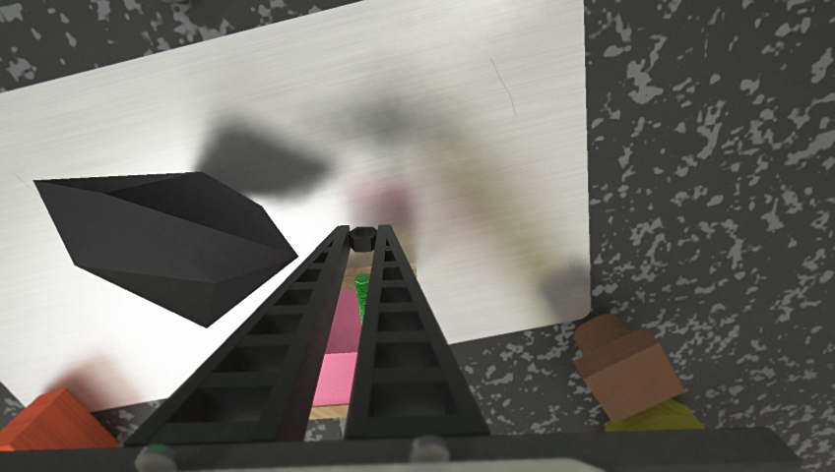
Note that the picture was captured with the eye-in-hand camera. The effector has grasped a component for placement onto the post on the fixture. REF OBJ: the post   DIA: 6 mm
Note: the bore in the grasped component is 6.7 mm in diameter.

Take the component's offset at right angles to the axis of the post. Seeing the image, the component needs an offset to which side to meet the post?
The left

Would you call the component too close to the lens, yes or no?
No

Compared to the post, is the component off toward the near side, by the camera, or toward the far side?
Toward the far side, 7.8 mm.

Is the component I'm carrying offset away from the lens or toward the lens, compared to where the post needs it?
It's offset away from the lens.
